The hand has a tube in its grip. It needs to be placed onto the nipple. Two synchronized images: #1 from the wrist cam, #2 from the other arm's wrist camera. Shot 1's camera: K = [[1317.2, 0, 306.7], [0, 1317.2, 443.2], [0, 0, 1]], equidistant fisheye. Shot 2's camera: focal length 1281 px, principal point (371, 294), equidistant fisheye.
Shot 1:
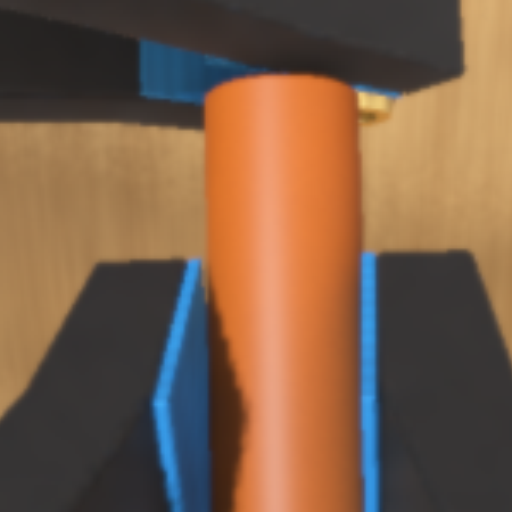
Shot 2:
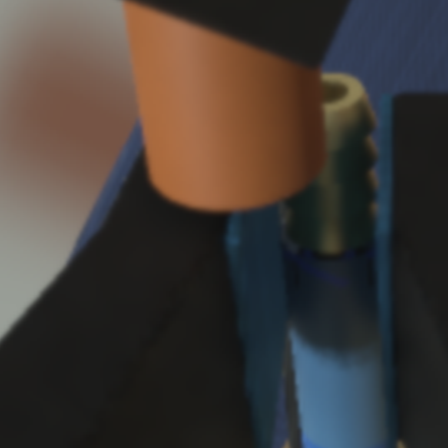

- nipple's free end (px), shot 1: (355, 117)
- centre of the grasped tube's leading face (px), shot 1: (282, 96)
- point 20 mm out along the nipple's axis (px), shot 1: (360, 312)
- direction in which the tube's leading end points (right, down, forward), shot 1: [-0.02, -1.00, 0.03]
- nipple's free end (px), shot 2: (322, 91)
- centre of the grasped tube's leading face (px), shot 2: (238, 162)
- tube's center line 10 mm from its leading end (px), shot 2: (225, 47)
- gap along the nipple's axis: 1.5 mm
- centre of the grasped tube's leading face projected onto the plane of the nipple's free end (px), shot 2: (240, 178)
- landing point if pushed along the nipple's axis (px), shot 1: (281, 80)
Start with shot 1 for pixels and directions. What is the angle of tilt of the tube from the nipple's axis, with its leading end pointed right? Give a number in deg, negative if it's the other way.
0
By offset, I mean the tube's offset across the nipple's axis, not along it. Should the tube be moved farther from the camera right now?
Yes
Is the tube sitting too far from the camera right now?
No
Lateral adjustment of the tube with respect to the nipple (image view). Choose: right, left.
Right
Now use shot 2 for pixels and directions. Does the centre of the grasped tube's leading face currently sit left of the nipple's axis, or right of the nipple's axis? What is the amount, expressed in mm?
left, 7.5 mm
